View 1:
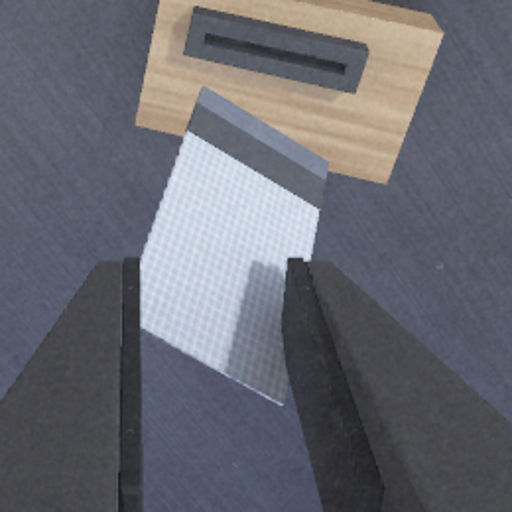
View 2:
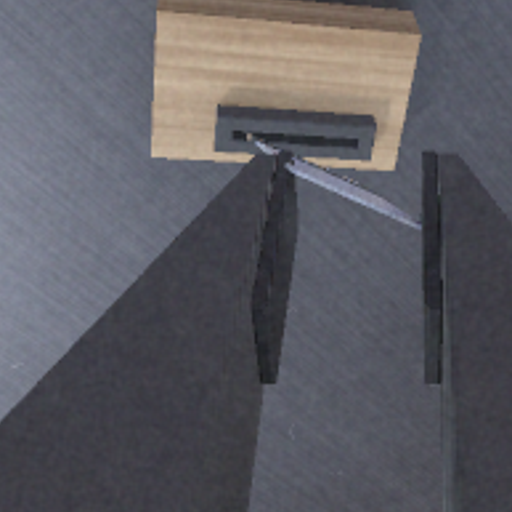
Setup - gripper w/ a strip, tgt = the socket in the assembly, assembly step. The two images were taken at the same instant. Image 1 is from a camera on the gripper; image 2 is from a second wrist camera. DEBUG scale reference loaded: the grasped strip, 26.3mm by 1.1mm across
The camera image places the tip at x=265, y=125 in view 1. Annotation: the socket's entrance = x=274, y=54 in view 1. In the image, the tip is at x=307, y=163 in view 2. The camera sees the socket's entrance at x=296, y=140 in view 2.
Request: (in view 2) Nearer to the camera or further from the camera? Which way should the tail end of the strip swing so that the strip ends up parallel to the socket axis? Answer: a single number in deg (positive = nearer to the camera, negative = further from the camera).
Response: -23.4

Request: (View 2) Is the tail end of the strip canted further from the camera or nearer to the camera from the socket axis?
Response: Nearer

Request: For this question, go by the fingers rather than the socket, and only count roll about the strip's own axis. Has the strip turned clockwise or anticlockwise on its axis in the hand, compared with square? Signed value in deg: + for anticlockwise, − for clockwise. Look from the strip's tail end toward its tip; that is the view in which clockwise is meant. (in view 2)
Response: -26.8

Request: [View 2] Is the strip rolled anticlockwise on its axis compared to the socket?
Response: No

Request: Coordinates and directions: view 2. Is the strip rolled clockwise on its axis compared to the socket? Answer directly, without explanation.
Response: Yes

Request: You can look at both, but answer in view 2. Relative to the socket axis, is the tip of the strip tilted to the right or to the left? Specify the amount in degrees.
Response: Left, 11.4°

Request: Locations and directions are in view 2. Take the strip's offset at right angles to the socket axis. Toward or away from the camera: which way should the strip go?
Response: Away from the camera

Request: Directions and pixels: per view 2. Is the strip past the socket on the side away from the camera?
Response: No
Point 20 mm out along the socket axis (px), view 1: x=276, y=98
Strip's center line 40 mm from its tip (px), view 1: x=207, y=346
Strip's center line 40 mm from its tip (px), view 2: x=364, y=201
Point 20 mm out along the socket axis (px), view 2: x=303, y=194
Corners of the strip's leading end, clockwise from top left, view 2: x=248, y=133, x=366, y=187, x=363, y=192, x=246, y=138
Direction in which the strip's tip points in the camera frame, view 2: [-0.32, -0.16, 0.93]
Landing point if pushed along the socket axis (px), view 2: x=300, y=115
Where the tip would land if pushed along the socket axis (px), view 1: x=265, y=82

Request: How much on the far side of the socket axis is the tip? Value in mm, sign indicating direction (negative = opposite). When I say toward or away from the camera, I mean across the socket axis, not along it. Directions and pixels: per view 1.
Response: 5.9

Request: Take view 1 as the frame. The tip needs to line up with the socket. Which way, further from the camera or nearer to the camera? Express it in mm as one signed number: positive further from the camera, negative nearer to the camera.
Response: -5.9
